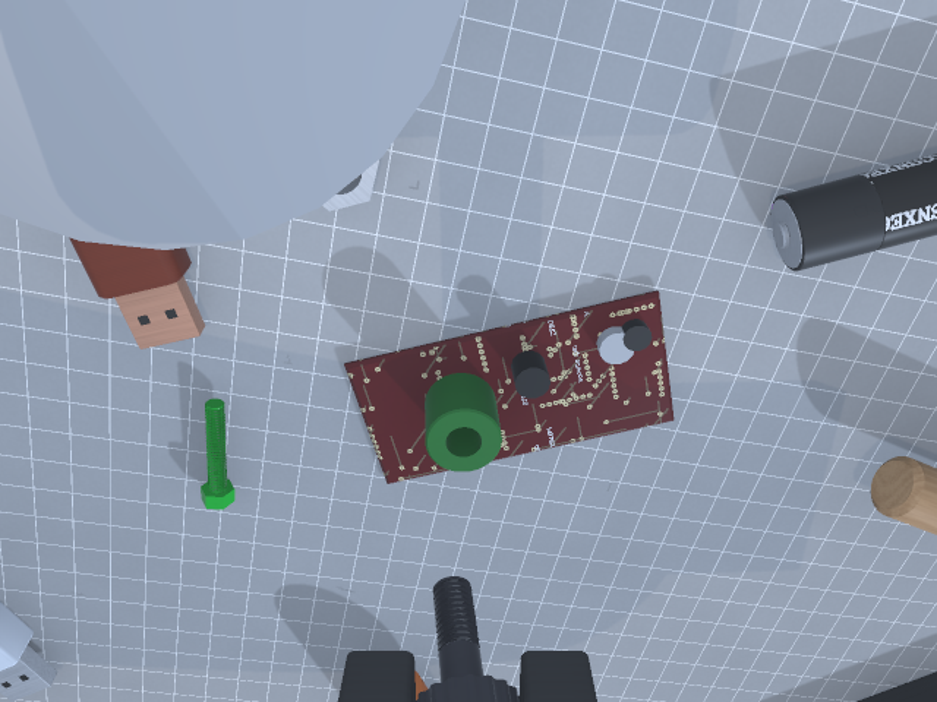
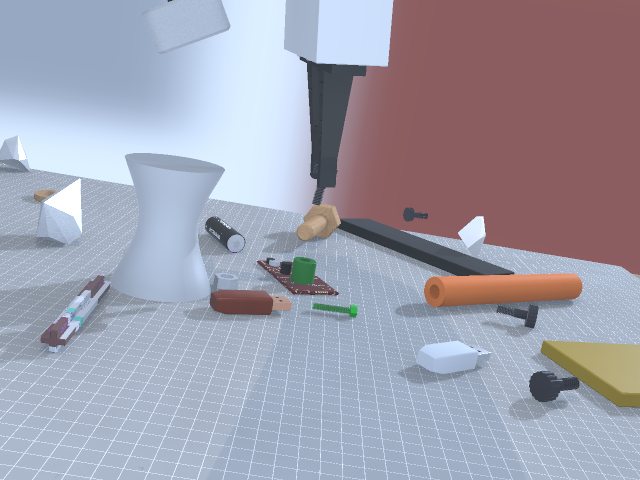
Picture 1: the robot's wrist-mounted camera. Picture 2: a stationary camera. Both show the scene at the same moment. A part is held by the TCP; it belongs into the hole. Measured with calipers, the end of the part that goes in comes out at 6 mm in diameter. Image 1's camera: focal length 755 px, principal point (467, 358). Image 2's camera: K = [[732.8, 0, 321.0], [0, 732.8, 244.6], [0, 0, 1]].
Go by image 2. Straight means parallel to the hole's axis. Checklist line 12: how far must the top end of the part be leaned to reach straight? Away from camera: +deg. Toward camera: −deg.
-5°
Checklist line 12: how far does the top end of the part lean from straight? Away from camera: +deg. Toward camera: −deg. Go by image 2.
5°
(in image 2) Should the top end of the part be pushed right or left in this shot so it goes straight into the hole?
Left.
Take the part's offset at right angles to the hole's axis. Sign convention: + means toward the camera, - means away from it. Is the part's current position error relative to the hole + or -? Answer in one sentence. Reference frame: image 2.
The error is +.
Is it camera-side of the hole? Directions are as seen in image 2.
Yes.
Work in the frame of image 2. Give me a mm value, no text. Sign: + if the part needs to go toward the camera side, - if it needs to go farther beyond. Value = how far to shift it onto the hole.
-4
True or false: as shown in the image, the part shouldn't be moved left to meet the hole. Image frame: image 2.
False
